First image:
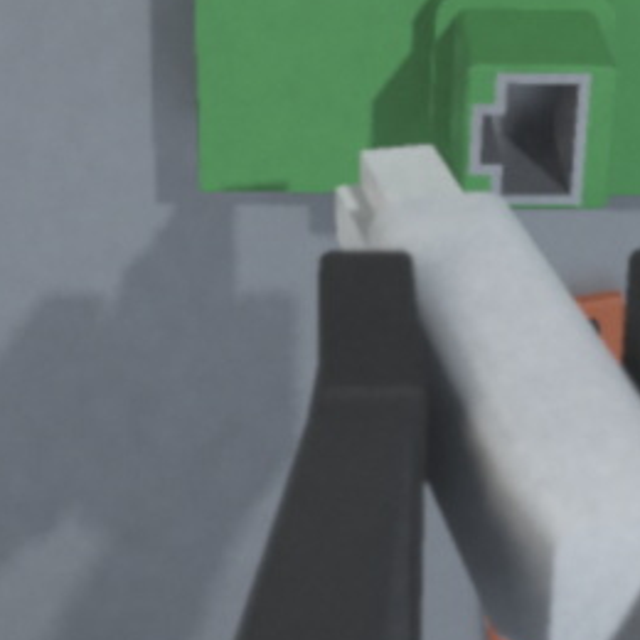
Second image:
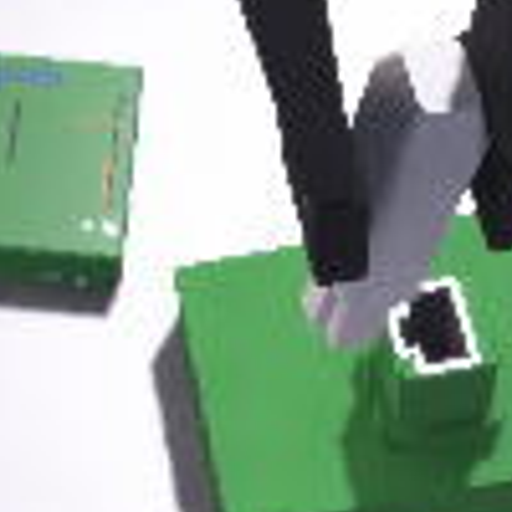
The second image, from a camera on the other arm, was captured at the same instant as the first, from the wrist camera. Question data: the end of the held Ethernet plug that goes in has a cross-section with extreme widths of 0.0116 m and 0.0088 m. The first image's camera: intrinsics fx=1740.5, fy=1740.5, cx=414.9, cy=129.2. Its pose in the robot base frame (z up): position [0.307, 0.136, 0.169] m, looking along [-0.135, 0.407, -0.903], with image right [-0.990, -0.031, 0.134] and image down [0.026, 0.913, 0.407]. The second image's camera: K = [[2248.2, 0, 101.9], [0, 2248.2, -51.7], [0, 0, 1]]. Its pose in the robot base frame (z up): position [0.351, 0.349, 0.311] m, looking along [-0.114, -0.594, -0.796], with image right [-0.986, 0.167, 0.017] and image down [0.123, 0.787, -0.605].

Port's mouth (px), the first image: (539, 140)
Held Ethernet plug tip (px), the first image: (395, 204)
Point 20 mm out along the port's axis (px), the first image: (564, 234)
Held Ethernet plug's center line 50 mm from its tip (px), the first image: (575, 527)
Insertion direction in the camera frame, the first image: [-0.05, -0.41, 0.91]
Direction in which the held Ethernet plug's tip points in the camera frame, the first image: [-0.25, -0.39, 0.89]
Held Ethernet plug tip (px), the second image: (343, 311)
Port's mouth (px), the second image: (437, 325)
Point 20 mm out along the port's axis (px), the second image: (444, 259)
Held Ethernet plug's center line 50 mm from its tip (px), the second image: (427, 108)
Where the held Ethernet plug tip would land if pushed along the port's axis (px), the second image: (341, 350)
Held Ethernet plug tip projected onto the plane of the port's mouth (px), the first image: (390, 148)
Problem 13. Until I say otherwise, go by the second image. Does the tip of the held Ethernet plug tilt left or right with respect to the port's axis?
Left
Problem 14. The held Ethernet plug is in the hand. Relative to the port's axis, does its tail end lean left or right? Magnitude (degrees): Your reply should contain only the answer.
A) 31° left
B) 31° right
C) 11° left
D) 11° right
D
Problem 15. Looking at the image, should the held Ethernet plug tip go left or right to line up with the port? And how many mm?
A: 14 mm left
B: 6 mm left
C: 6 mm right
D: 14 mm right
D
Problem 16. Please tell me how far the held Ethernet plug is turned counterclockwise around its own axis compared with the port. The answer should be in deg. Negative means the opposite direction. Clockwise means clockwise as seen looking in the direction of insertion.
1
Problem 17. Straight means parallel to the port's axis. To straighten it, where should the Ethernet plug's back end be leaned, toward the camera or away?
It should be leaned toward the camera.
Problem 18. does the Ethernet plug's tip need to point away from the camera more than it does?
yes
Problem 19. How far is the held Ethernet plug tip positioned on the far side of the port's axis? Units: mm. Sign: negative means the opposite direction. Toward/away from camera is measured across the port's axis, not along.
-5
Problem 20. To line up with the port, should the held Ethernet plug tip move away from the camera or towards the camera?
Away
